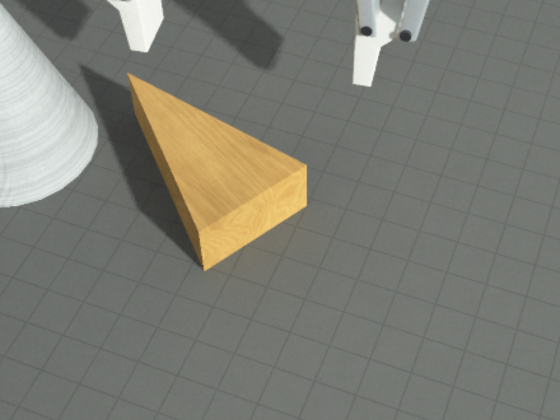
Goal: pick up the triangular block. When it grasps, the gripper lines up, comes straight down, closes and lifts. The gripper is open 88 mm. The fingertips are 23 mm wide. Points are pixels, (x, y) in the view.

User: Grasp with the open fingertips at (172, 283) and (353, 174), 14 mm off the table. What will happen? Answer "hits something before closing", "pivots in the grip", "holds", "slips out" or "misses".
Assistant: holds
